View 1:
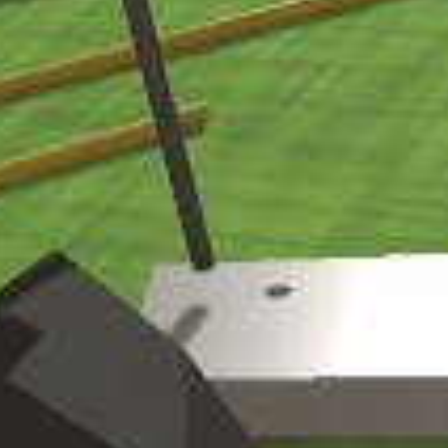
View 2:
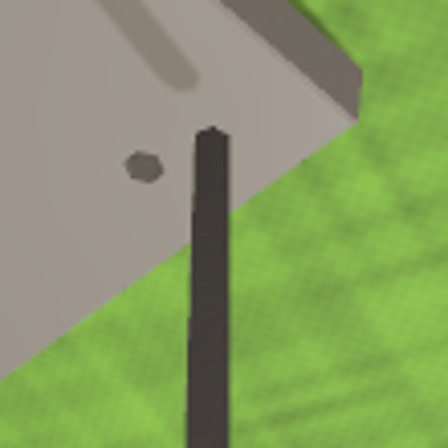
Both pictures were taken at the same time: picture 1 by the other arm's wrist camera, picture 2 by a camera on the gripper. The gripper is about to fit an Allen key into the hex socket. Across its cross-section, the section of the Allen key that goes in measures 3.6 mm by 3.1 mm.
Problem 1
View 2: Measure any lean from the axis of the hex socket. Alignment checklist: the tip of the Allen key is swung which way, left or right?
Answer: left

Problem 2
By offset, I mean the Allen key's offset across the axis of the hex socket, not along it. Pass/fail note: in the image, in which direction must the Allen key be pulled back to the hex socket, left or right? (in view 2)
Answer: Left

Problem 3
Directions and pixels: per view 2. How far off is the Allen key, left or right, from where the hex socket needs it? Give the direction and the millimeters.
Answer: 5.4 mm right

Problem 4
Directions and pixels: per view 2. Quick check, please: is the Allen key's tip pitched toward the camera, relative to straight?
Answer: No

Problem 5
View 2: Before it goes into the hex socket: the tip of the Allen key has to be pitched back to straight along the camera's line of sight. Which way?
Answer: Toward the lens

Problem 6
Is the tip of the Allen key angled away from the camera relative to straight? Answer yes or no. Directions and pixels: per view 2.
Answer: yes

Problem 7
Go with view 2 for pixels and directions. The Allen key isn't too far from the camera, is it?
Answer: No, it isn't.
